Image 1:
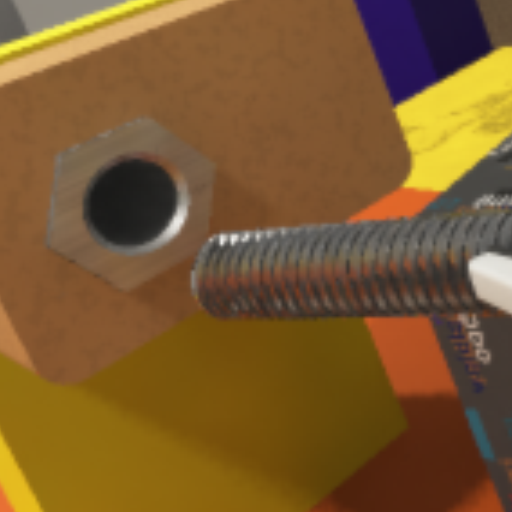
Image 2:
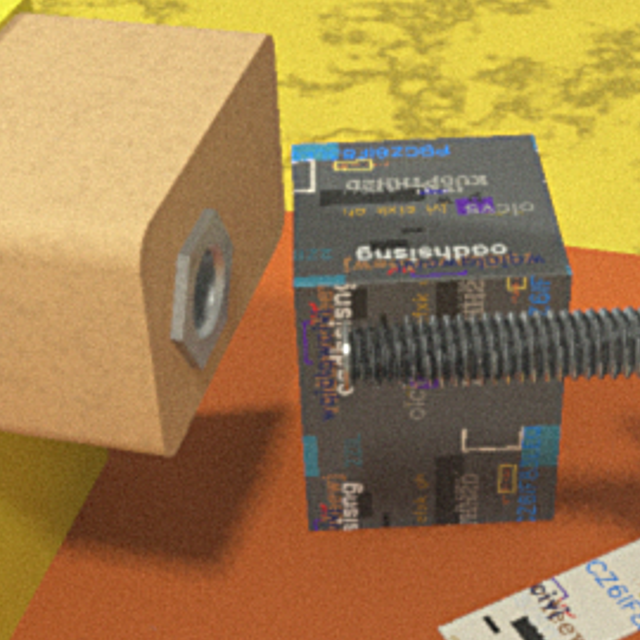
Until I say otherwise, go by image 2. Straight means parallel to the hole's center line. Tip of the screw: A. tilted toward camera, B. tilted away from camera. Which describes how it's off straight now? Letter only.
A
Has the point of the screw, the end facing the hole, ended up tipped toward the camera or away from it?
Toward the camera
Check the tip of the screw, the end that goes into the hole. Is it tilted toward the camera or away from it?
Toward the camera
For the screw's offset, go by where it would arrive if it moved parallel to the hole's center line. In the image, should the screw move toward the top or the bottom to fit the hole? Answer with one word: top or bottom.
top
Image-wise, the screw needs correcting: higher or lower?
Higher
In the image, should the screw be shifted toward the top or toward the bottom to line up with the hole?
Toward the top
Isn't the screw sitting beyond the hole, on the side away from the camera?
Yes
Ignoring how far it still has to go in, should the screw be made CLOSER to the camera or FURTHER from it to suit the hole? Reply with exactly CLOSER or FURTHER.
CLOSER
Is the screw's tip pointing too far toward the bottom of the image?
Yes
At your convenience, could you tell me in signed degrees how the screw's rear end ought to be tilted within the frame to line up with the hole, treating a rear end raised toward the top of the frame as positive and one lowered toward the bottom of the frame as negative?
-10°
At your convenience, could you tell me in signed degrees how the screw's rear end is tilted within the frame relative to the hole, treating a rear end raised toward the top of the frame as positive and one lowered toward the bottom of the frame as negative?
+10°
